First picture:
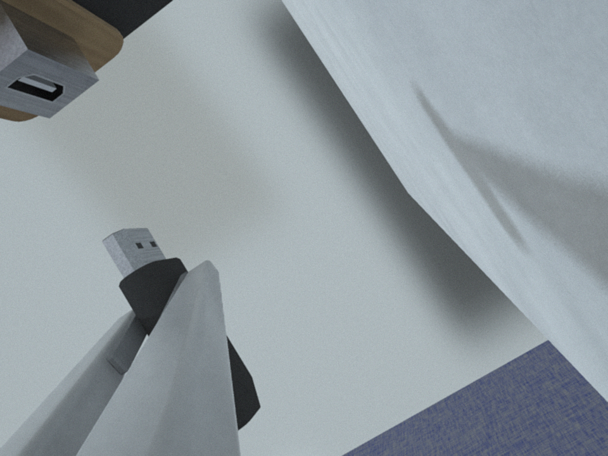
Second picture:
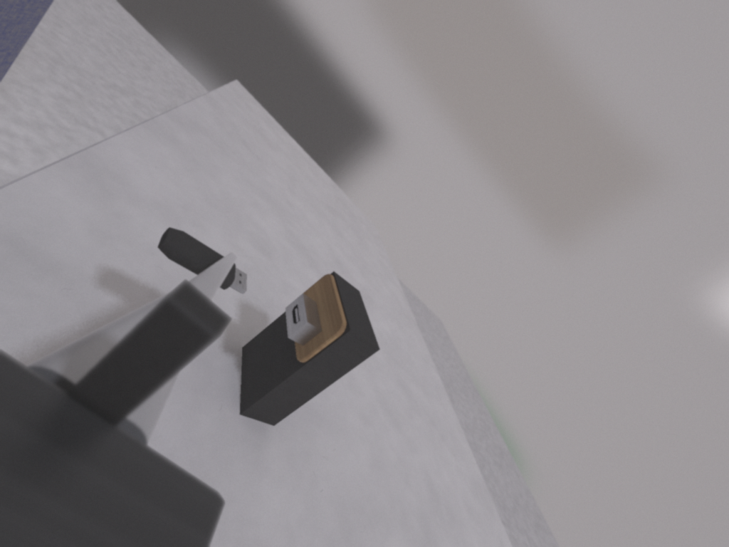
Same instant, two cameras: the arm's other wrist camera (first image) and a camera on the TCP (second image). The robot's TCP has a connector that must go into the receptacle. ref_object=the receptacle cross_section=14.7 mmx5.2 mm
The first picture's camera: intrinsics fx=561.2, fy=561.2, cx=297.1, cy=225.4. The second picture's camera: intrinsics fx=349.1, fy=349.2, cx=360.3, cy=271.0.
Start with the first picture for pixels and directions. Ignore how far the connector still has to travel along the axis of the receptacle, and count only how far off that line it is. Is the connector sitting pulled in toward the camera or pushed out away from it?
Pulled in toward the camera, 0.9 mm.
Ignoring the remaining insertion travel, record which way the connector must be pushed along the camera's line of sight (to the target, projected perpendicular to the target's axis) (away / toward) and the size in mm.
Away, 0.9 mm
